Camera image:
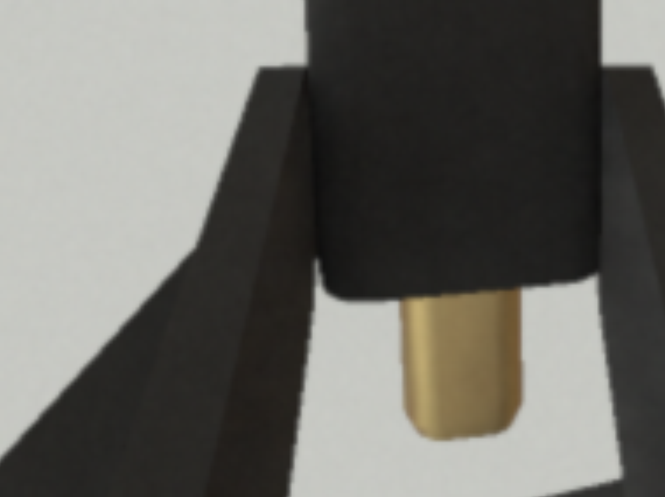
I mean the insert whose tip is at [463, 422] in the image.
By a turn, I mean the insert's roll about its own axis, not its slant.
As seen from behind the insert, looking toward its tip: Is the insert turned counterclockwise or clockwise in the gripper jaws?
Counterclockwise

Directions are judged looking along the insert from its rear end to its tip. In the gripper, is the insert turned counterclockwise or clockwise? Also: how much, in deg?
Counterclockwise, 8°
